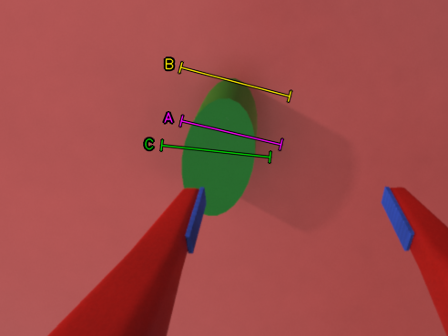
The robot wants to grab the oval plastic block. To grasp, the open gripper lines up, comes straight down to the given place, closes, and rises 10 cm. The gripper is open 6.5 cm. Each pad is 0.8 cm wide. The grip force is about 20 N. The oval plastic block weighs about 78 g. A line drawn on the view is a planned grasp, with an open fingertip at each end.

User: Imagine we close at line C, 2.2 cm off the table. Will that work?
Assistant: Yes
